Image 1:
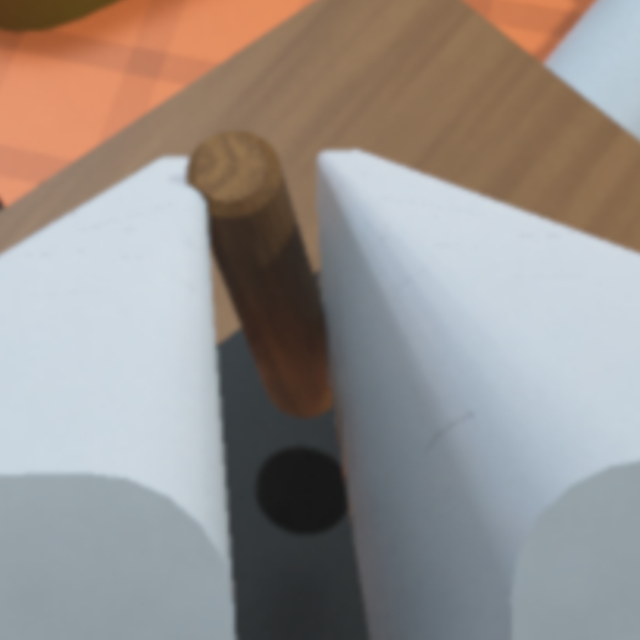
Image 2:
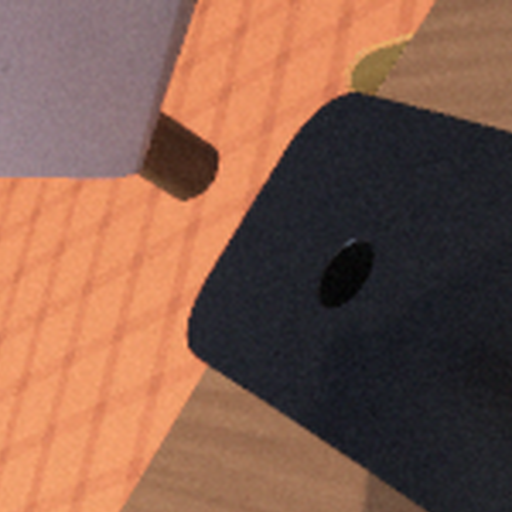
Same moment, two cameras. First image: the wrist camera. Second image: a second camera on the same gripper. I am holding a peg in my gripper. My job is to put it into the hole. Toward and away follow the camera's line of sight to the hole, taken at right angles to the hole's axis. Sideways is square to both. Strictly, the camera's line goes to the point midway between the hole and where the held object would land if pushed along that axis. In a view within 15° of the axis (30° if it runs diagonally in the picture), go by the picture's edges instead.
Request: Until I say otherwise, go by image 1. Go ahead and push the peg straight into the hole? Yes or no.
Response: No. Swing the peg's rear end 8° right and 8° to the far side, pivoting on its tip. Then slide it straight in.
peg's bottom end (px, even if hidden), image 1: (305, 383)
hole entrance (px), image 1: (303, 489)
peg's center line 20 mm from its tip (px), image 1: (265, 267)
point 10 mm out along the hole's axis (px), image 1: (304, 428)
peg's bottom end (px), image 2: (199, 175)
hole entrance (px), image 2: (345, 273)
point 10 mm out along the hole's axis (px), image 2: (263, 220)
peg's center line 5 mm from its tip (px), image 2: (159, 149)
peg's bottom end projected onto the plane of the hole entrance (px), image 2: (348, 270)
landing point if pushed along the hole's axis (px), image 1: (303, 494)
